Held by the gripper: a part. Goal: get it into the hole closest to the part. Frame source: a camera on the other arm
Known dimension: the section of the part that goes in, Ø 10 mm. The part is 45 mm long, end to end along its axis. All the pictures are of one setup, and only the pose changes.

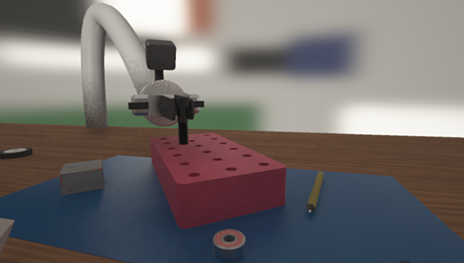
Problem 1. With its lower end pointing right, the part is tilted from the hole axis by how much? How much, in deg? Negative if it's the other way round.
0

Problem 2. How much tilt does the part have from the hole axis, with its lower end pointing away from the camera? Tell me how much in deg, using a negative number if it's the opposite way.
0

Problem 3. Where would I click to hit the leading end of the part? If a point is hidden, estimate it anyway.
(183, 144)

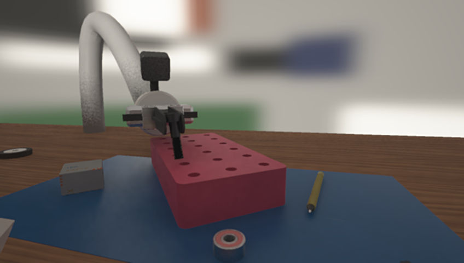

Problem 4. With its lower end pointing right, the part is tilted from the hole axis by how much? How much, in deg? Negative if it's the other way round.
6

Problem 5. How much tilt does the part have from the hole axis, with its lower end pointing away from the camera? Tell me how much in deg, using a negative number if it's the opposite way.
-7

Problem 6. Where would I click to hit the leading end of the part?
(179, 158)

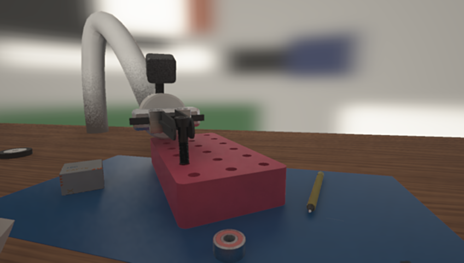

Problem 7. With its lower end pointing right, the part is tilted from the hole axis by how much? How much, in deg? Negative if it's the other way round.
0

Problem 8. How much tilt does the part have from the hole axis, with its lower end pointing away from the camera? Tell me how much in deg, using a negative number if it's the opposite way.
0

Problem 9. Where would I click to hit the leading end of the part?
(184, 162)
